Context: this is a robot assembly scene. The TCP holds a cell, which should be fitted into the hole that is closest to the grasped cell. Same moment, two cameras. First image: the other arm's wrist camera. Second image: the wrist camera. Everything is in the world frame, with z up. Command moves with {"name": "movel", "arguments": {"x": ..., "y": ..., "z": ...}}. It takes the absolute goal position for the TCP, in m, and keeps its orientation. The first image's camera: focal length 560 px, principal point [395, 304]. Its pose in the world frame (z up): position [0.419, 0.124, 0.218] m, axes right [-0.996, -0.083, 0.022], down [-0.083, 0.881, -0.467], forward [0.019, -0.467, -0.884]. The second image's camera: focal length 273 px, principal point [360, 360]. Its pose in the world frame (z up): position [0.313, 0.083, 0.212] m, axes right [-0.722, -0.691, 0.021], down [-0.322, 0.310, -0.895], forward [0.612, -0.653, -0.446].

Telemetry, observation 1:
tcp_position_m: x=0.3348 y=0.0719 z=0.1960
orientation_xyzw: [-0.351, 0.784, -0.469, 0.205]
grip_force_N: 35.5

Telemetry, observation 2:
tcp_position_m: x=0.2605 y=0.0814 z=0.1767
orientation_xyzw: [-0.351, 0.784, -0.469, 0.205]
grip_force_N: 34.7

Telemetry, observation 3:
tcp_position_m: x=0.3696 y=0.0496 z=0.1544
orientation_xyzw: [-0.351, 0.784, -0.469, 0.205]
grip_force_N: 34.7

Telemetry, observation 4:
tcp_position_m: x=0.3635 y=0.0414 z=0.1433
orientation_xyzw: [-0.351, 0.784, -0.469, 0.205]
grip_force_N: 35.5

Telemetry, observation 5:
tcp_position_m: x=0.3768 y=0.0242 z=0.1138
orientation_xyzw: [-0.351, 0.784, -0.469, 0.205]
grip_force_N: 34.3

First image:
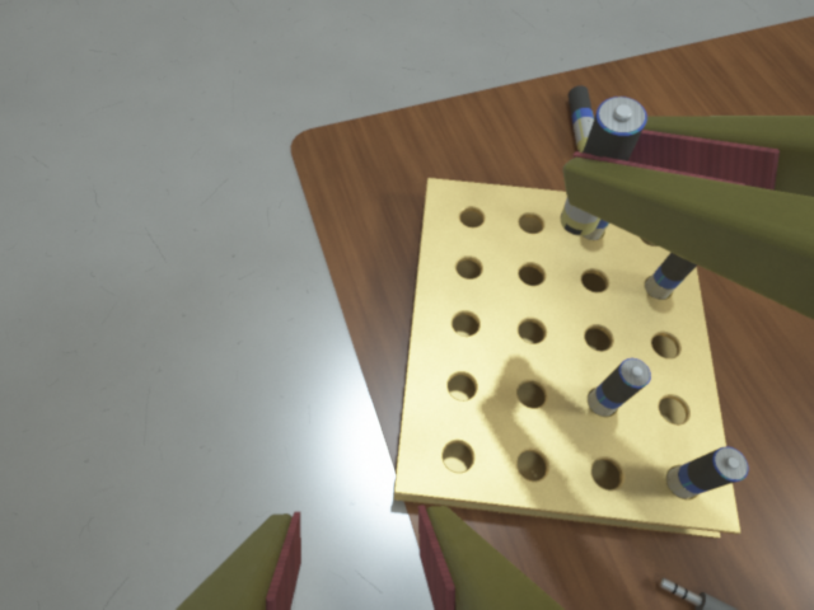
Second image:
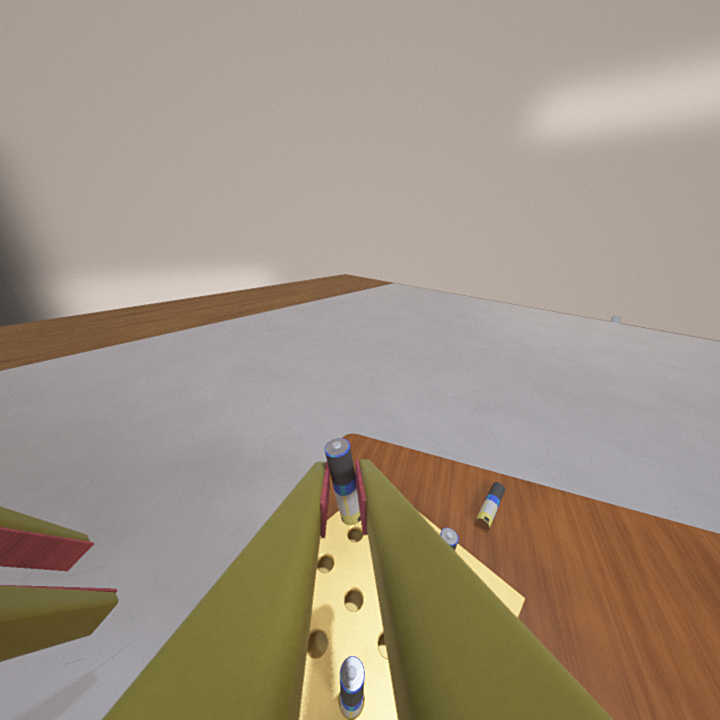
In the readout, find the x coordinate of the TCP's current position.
0.3768 m
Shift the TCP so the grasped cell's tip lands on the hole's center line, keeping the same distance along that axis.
{"name": "movel", "arguments": {"x": 0.3733, "y": 0.0253, "z": 0.1138}}
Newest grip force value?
34.3 N
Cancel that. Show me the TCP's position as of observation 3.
x=0.3696 y=0.0496 z=0.1544
